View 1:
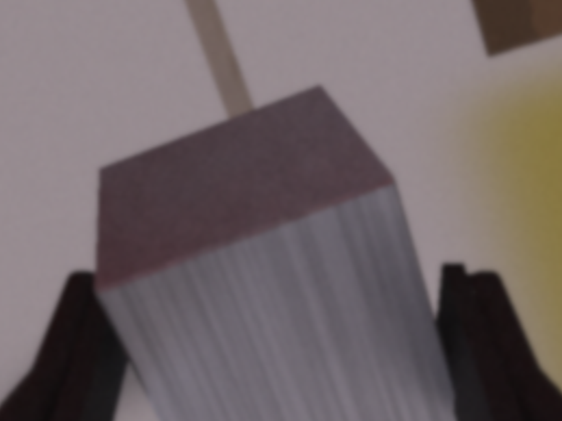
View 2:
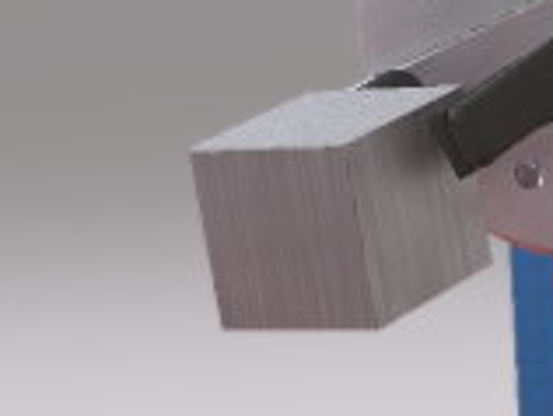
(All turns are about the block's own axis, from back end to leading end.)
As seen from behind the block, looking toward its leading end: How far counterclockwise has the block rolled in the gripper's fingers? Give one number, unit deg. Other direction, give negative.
19
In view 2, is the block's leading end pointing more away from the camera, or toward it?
Toward
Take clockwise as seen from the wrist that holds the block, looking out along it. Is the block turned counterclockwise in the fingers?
Yes
